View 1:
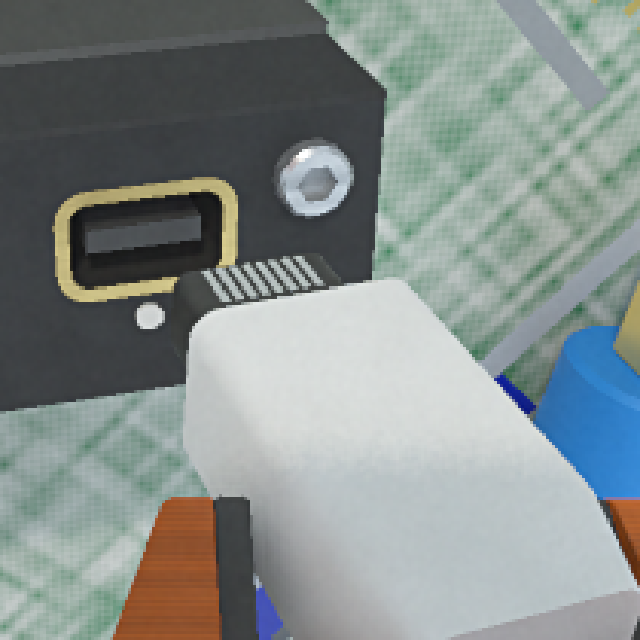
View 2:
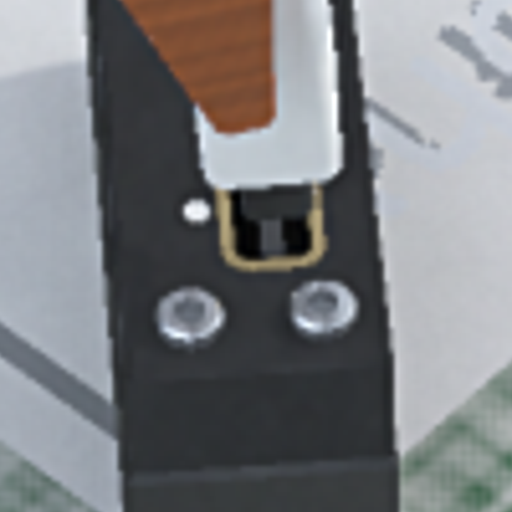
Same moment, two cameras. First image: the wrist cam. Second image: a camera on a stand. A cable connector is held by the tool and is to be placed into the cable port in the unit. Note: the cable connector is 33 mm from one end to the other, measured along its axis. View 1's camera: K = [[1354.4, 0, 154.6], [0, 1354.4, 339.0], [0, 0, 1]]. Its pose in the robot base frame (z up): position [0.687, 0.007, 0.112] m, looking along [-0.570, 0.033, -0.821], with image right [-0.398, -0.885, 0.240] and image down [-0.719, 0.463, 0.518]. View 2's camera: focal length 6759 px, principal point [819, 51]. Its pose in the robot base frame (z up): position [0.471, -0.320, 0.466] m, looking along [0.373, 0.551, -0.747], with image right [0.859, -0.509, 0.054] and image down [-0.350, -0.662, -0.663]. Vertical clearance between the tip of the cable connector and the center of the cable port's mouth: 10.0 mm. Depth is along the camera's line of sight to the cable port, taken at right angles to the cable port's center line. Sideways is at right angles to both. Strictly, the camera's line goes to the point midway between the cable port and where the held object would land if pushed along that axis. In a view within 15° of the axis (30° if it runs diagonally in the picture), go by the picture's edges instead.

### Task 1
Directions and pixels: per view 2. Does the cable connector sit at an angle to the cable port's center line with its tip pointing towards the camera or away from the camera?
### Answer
away
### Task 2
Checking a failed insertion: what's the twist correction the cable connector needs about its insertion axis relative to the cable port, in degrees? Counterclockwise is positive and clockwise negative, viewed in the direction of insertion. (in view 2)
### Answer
2°
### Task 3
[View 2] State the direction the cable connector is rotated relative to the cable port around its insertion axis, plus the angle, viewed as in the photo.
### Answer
clockwise, 2°
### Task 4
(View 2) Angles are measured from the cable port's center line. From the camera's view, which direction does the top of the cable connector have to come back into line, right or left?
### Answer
Right
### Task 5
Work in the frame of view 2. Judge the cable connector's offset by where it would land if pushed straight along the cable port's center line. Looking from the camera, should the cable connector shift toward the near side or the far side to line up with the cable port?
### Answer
Far side
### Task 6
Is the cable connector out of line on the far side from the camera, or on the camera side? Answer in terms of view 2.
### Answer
On the camera side, 4.1 mm.
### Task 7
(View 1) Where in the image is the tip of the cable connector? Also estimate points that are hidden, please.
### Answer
[245, 298]
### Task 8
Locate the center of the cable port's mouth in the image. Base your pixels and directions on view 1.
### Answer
[147, 240]
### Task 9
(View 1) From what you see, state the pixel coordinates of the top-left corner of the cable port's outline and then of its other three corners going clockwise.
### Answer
[67, 207], [223, 188], [222, 270], [71, 291]
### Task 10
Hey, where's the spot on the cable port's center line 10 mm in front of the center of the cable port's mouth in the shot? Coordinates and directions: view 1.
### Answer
[183, 311]
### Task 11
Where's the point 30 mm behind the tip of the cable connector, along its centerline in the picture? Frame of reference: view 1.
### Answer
[489, 636]
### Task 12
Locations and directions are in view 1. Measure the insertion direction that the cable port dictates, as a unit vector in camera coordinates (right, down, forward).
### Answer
[-0.24, -0.52, 0.82]
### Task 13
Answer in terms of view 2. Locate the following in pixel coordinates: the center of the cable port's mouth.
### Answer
[269, 209]
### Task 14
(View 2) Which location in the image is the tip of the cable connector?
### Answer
[276, 168]
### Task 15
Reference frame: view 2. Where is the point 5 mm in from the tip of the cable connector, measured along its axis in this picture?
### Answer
[272, 134]
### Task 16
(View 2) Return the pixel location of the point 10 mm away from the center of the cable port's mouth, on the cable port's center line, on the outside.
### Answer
[268, 131]
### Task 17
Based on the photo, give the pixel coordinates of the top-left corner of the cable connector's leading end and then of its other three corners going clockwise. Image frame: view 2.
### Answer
[237, 120], [309, 114], [315, 217], [243, 223]
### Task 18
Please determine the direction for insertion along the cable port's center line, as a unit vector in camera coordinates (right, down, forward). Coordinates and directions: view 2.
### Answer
[-0.05, 0.66, 0.75]
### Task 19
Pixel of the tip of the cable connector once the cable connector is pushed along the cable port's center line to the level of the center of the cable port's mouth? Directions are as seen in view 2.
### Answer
[277, 246]
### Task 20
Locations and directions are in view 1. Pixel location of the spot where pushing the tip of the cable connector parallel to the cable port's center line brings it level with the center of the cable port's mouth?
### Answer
[203, 228]
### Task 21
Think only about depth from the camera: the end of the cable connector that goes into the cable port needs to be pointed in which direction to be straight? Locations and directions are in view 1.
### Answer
Away from the camera
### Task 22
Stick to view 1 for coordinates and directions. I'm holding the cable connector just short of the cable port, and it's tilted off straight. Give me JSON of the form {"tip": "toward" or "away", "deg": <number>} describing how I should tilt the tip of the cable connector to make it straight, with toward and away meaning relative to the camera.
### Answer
{"tip": "away", "deg": 6}
